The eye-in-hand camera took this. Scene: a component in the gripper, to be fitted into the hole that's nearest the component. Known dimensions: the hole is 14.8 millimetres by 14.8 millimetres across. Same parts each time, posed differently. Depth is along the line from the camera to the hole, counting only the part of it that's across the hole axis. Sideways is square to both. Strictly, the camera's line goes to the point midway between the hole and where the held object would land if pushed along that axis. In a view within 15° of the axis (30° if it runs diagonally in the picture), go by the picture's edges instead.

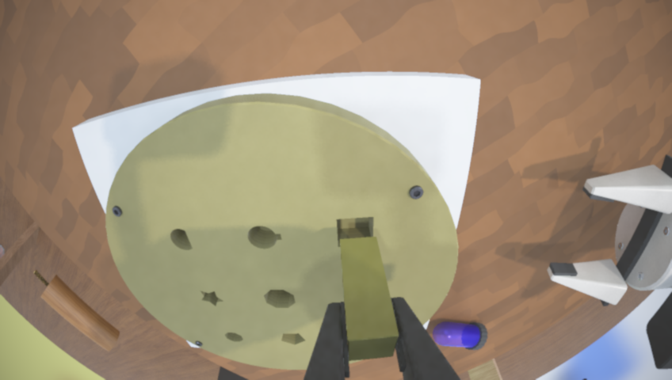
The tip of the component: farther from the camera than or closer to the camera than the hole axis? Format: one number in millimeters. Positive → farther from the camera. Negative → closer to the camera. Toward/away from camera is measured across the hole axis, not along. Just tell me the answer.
0.0

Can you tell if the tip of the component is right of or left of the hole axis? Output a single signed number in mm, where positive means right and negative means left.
0.0
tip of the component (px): [358, 250]
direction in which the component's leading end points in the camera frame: [-0.03, -0.52, 0.85]

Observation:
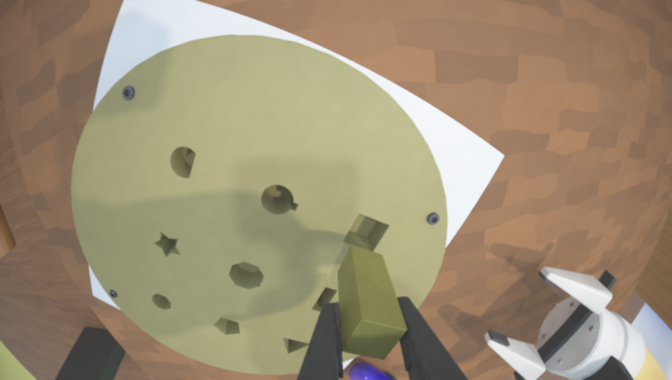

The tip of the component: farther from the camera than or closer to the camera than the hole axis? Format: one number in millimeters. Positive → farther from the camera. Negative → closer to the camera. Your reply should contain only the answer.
4.6

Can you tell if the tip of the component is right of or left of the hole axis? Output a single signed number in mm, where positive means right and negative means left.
-6.0
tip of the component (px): [359, 263]
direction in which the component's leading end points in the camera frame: [-0.02, -0.30, 0.95]

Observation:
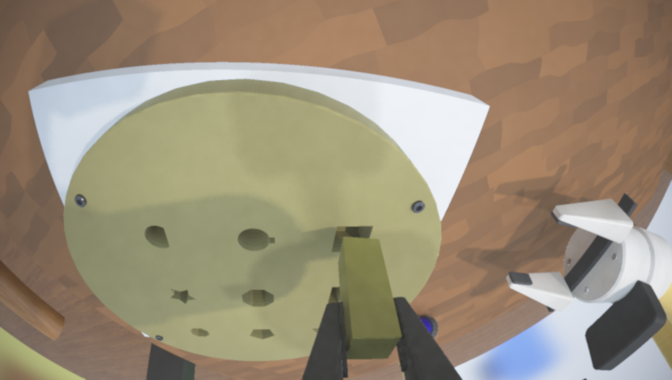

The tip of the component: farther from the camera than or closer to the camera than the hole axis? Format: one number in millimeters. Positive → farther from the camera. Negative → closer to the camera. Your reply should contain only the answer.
-2.3

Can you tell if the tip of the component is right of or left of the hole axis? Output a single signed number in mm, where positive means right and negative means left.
0.9
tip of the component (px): [357, 250]
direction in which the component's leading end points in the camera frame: [-0.03, -0.52, 0.85]

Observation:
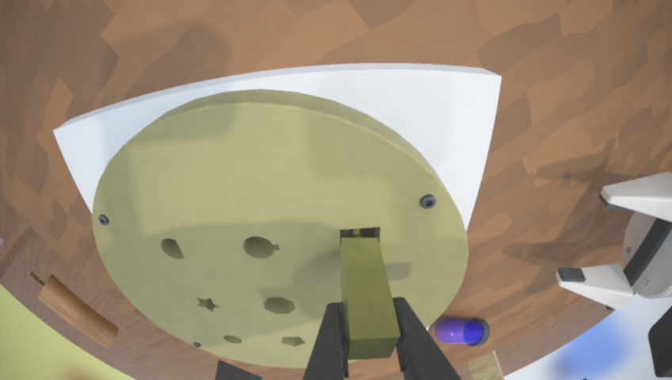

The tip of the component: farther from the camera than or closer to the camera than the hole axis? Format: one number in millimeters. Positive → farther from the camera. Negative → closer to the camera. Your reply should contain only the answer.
2.6

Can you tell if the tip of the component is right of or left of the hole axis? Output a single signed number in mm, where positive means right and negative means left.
-1.2
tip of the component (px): [358, 250]
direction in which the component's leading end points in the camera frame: [-0.03, -0.52, 0.85]

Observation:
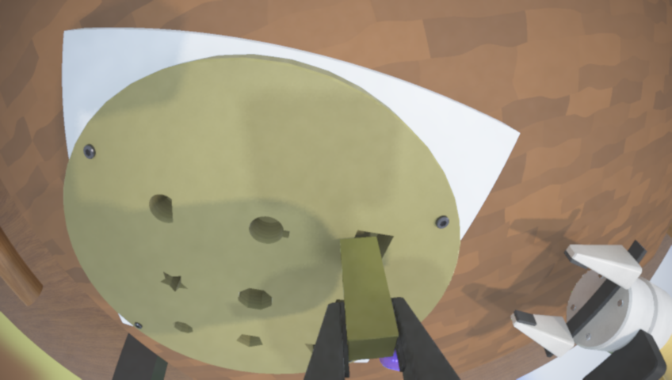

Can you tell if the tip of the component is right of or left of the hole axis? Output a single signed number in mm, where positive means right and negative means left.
-4.4
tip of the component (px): [358, 250]
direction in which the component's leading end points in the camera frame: [-0.03, -0.52, 0.85]

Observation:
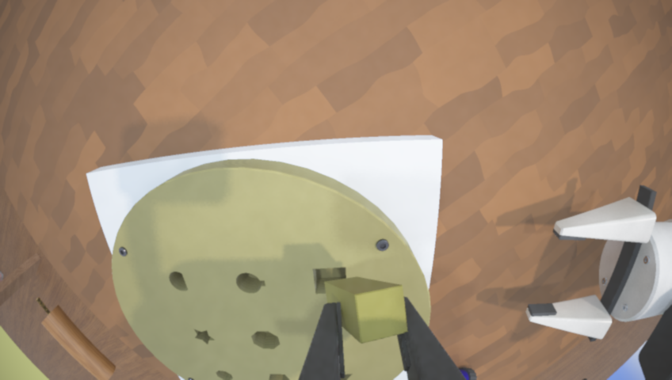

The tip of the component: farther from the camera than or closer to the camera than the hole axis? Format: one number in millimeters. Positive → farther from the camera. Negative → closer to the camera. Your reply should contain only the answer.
-5.7

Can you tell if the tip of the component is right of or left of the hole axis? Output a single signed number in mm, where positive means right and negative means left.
5.1
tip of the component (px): [342, 295]
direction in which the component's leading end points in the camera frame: [-0.22, 0.22, 0.95]

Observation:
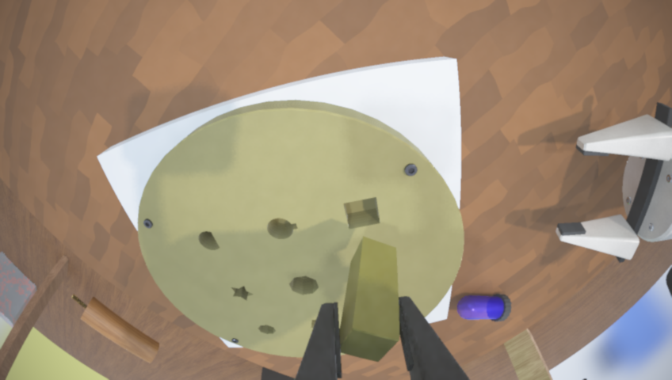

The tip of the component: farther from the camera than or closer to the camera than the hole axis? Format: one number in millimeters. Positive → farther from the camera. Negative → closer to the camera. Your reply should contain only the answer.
1.5

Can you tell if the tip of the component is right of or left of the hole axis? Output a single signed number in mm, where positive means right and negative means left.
0.9
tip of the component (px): [373, 254]
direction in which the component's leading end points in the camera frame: [0.15, -0.45, 0.88]

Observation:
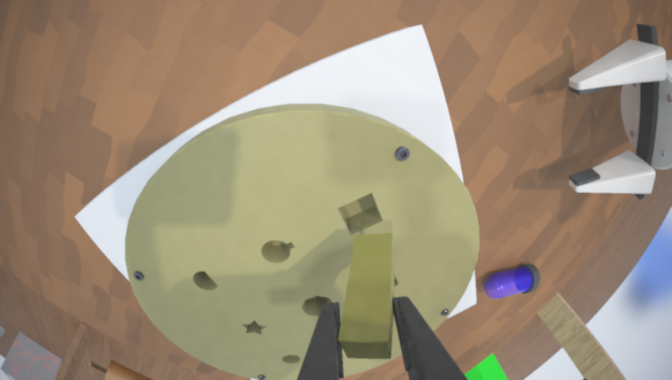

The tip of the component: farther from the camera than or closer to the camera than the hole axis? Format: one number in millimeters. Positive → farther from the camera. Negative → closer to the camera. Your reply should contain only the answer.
5.8

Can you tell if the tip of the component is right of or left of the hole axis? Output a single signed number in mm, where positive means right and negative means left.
0.3
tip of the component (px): [375, 246]
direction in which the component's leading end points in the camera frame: [0.16, -0.59, 0.79]
